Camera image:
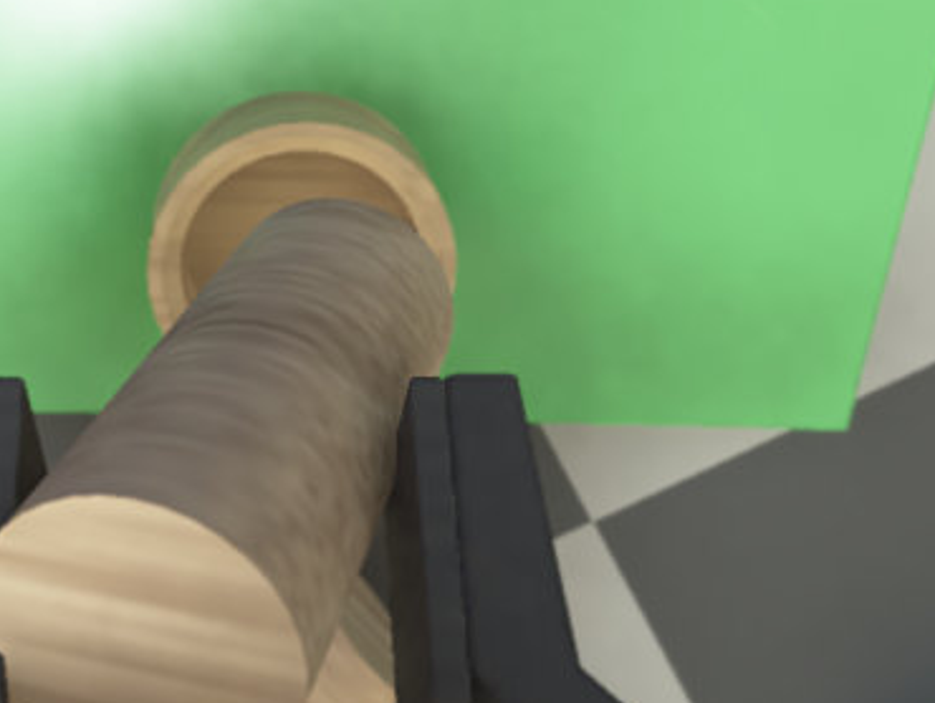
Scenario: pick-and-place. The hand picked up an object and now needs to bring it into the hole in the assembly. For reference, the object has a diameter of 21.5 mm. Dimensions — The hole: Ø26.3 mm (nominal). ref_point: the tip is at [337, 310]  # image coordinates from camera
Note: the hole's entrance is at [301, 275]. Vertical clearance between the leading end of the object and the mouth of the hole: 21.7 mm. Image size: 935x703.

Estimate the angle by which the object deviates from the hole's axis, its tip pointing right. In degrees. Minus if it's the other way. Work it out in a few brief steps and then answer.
Tip at [337, 310]
50 mm back along its center line: [151, 620]
If it were straight, that would be at [401, 628]
The difference has a component of 246.1 px left
At about 16.36 px/mm, that's 246.1 / 16.36 = 15.0 mm
Its back end leans asin(15.0 / 50) = 17° that way, so its tip points right
Answer: 17
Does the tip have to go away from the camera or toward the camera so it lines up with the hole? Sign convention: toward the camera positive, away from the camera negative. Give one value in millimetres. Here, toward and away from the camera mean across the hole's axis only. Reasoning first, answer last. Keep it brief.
Tip at [337, 310], hole at [301, 275]
Gap along the axis ≈ 21.7 mm
Pushed straight in, it lands at [321, 231]
Its miss has a component of 38.8 px toward the camera
Scale that way ≈ 8.84 px/mm
Offset = 38.8 / 8.84 = 4.4 mm
Answer: -4.4
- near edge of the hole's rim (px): [280, 157]
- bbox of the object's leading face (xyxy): [226, 197, 453, 414]
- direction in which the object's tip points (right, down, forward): [0.30, -0.46, 0.83]
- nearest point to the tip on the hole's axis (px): [314, 358]
